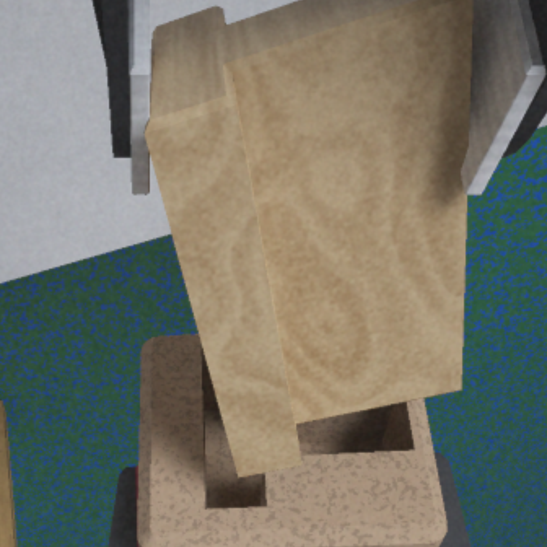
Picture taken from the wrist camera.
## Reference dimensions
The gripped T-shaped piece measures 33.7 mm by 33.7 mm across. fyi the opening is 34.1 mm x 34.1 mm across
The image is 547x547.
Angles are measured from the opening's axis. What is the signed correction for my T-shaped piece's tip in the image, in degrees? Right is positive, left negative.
-14°

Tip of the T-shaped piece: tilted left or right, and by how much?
Right by 14°

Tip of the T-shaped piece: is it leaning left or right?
Right.

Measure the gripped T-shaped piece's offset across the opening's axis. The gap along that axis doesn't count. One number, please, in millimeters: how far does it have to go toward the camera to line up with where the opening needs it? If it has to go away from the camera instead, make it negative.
+1.2 mm

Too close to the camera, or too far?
Too far.

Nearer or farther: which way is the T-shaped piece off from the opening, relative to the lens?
Farther

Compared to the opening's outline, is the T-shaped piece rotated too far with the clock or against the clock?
against

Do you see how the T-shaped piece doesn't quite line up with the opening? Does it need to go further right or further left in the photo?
It needs to go further left.

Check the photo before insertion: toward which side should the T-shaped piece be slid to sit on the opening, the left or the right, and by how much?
The left, 4.6 mm

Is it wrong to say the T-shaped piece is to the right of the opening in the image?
No

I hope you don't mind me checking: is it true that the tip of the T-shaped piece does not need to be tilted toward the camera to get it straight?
Yes

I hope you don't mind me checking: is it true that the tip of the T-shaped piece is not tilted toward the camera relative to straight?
No
